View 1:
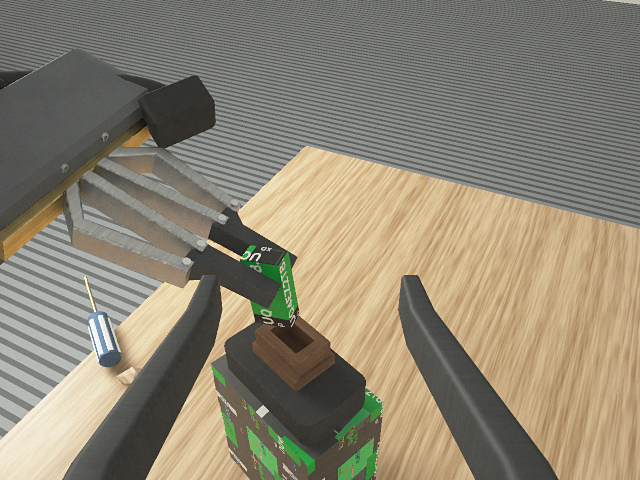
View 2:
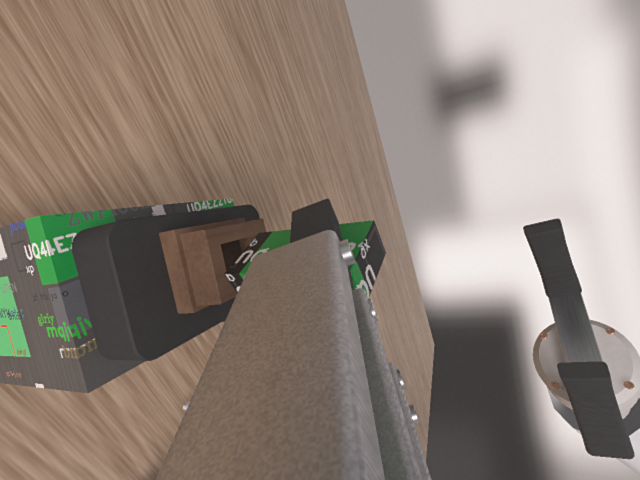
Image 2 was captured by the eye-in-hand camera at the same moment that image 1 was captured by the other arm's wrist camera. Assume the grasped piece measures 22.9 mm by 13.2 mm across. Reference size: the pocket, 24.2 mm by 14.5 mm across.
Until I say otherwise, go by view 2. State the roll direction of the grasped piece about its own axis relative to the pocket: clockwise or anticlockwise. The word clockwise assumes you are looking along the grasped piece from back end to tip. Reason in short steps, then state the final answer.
Across its tip, its midline runs from [241, 252] to [258, 279]
Matched to the pocket, that would run from [247, 248] to [253, 283]
So it's rolled about 28° anticlockwise
Answer: anticlockwise
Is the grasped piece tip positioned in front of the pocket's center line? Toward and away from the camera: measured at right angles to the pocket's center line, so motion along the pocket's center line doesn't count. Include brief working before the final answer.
View 2: tip at [250, 266], pocket at [244, 256]
View 1: tip at [277, 318], pocket at [292, 335]
Let g be the gap along the axis, d the offset away from view 2's camera, and s the offset downward in view 2
s ≈ 3.9 mm
In view 2 it looks 1.6 mm out along the axis: 0.78 g + 0.63 d - 0.01 s = 1.6
In view 1 it looks 10.7 mm out along the axis: 0.66 g - 0.66 d - 0.37 s = 10.7
Solving: g = 9.4 mm, d = -9.0 mm
Answer: yes
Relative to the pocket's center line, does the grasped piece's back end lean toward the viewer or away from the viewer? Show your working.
If it were straight, the grasped piece would be seen about 52° from end-on
It's seen about 46° from end-on
Its back end leans 52 - 46 = 6° toward the viewer, so its tip points away from the viewer
Answer: toward
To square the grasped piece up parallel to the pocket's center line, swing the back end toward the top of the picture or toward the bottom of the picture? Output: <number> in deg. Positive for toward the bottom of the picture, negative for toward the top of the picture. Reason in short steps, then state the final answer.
Tip at [250, 266]
30 mm back along its center line: [319, 263]
If it were straight, that would be at [323, 257]
The difference has a component of 5.2 px toward the bottom of the picture
At about 3.09 px/mm, that's 5.2 / 3.09 = 1.7 mm
Its back end leans asin(1.7 / 30) = 3° that way, so its tip points toward the top of the picture
Answer: -3
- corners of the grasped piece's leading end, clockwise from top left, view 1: [264, 307], [299, 313], [291, 329], [255, 322]
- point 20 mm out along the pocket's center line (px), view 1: [290, 312]
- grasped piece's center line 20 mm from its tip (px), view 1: [272, 292]
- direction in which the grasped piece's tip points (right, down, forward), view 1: [0.12, 0.79, 0.61]
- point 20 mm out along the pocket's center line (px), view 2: [286, 250]
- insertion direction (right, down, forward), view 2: [-0.89, 0.13, 0.44]
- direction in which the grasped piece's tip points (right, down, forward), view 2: [-0.85, 0.07, 0.53]
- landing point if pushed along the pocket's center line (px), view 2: [230, 268]
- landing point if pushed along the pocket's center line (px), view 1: [278, 328]
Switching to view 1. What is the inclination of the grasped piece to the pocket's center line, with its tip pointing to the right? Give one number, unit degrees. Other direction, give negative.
5
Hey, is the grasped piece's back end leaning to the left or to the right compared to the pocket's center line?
left
